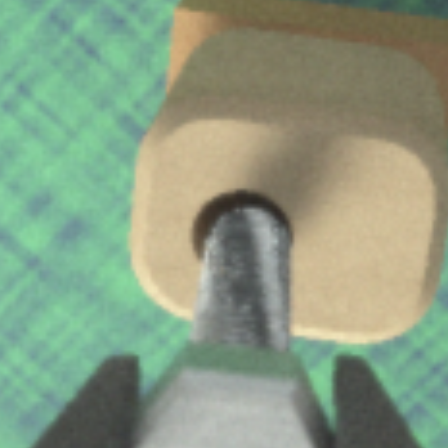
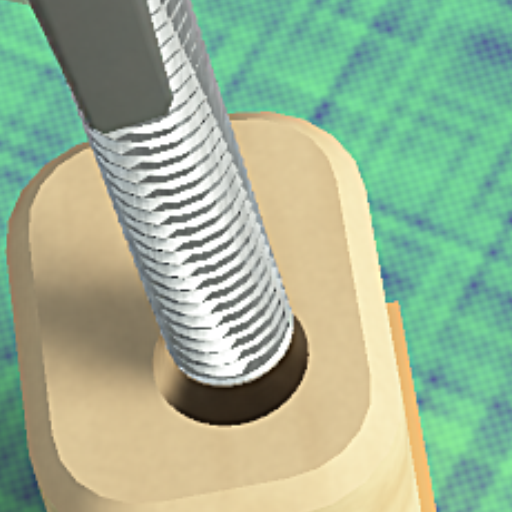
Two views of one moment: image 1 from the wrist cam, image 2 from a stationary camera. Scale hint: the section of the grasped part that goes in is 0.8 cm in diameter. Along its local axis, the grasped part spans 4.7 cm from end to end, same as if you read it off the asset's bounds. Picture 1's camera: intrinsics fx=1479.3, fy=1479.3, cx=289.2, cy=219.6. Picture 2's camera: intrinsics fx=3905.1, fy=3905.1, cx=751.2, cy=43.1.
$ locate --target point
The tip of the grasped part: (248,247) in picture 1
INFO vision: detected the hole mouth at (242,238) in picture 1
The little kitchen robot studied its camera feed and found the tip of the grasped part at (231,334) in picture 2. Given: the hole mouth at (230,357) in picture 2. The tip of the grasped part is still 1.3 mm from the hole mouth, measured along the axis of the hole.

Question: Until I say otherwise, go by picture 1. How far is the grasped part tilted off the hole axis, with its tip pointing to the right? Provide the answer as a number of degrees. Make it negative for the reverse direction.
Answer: -3
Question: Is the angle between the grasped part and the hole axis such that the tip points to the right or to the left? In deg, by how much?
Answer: 3 deg left
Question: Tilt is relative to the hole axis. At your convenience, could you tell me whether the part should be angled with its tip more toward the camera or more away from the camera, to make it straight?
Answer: Toward
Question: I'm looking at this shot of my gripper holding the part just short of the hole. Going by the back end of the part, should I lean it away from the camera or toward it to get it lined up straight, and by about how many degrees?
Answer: Away from the camera, 4°
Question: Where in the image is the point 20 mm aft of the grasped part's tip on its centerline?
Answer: (242,322)
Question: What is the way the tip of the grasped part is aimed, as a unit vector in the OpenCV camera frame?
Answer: [0.00, -0.28, 0.96]
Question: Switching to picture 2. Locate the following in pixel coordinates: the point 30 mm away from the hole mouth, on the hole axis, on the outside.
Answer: (167,84)
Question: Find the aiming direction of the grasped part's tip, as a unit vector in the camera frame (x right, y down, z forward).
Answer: [0.08, 0.60, 0.80]
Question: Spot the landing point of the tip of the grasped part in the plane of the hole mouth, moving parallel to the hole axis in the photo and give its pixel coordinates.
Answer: (234,345)
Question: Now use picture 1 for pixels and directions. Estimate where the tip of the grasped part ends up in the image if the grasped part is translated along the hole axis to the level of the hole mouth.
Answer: (250,242)
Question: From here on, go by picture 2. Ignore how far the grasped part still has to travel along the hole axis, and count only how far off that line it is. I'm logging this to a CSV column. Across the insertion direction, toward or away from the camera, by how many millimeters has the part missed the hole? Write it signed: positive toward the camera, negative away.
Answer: -0.8
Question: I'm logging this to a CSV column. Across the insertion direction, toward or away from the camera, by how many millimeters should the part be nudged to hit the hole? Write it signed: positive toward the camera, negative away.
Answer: 0.8
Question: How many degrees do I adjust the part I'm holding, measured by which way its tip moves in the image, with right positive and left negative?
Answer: -4°
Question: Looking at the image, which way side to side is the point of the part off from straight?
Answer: Right
